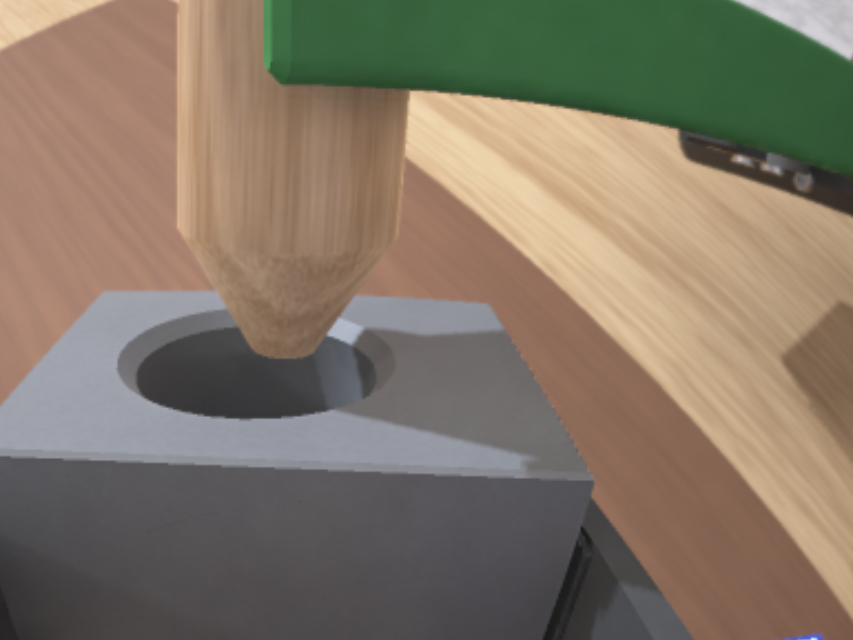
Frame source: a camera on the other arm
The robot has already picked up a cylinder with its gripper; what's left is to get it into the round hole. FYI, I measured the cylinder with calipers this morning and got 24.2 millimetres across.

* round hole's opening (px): x=256, y=352
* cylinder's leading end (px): x=283, y=346
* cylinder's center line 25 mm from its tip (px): x=291, y=132
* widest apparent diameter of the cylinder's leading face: 65 px
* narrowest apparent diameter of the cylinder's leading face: 24 px
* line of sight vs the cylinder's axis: 68°
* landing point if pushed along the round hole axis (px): x=283, y=348
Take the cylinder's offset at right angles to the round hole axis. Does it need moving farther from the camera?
No.
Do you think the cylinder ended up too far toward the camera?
No
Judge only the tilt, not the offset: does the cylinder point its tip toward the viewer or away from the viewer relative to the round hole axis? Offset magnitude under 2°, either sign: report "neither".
neither
